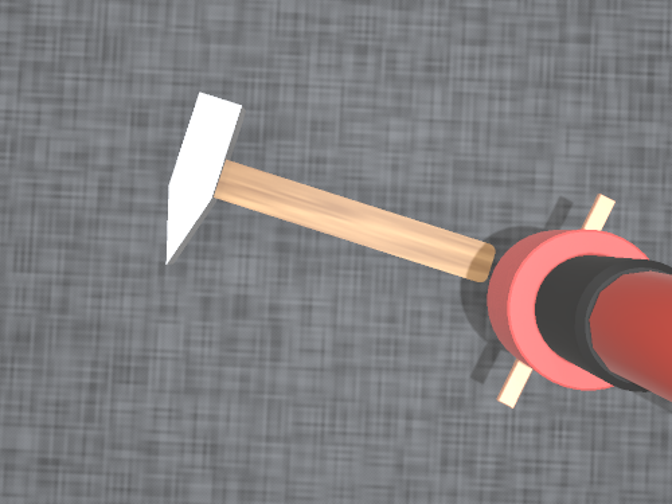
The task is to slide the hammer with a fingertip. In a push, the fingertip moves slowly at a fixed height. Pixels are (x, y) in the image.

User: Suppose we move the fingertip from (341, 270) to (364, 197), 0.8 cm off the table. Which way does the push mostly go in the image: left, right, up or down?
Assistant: up

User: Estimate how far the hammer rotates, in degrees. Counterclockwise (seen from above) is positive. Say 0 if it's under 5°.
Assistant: 23
